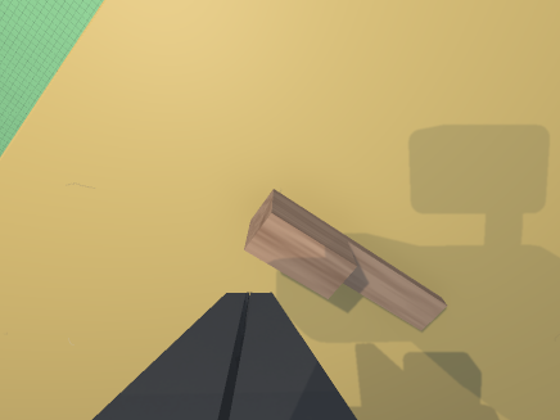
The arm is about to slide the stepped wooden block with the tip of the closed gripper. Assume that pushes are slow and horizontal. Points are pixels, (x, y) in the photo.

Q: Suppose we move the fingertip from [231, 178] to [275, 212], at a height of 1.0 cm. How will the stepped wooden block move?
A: It slides along with almost no turn.

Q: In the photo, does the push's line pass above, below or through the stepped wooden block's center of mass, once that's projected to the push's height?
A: Through it

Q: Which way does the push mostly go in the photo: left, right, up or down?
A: right
